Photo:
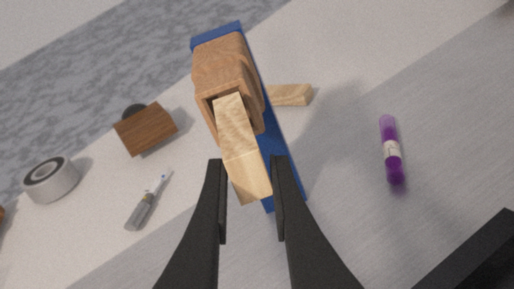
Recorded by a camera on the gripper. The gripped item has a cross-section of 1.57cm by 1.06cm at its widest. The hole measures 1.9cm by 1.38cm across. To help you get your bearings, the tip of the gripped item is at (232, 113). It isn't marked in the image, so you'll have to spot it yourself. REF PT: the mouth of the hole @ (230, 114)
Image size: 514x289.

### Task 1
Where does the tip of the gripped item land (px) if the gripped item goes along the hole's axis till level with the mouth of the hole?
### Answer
(231, 109)
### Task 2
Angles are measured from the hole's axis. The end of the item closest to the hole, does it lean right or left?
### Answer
It leans left.
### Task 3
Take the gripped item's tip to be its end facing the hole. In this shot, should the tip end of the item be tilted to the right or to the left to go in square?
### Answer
It should be tilted to the right.
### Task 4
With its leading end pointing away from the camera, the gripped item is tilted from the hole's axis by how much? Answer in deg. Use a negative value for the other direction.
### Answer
+7
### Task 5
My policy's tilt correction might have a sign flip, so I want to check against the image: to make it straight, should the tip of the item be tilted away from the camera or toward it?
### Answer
The tip should be tilted toward the camera.
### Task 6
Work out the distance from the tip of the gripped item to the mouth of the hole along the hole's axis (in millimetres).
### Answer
4
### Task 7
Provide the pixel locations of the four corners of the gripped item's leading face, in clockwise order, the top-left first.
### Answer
(212, 100), (238, 90), (251, 126), (226, 135)
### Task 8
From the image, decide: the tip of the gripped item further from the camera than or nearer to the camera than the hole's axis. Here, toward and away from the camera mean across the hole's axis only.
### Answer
nearer
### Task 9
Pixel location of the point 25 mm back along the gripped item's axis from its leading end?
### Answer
(239, 139)
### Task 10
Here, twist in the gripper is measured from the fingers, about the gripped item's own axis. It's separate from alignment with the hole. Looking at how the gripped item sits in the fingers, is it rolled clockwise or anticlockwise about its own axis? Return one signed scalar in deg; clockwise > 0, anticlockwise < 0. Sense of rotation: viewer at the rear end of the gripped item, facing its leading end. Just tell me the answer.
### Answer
-16
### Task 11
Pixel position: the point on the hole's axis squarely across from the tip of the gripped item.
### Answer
(231, 119)
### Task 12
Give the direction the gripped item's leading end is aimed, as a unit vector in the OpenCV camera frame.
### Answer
[-0.14, -0.41, 0.90]
